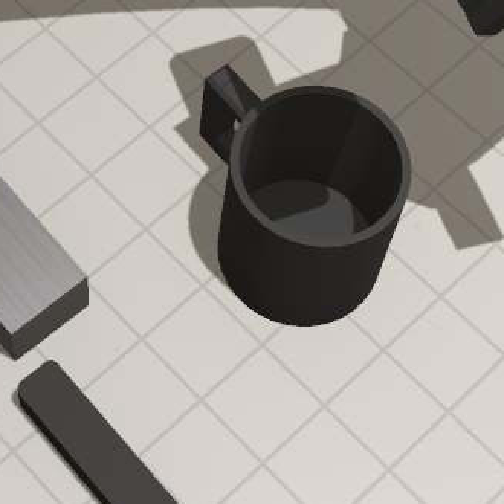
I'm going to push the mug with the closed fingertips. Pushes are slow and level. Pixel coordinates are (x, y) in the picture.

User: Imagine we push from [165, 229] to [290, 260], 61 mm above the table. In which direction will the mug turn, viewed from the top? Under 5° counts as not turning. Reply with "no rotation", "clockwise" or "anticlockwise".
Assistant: anticlockwise
